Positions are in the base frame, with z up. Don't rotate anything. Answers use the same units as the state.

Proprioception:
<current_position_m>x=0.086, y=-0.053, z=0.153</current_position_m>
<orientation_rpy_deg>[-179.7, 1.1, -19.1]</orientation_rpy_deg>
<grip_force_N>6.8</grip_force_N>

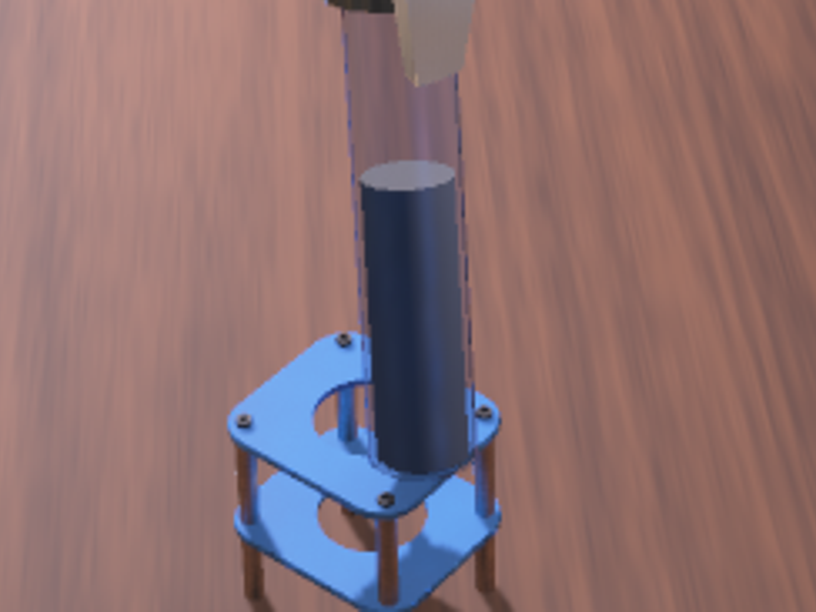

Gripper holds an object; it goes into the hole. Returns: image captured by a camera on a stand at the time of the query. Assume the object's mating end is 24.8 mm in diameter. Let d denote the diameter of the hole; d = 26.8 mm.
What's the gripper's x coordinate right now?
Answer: 0.086
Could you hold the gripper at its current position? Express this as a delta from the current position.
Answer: x=0.000, y=0.000, z=0.000
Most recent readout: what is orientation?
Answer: [-179.7, 1.1, -19.1]
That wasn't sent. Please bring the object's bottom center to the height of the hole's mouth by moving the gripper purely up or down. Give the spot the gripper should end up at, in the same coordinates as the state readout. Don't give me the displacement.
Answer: x=0.086, y=-0.053, z=0.147
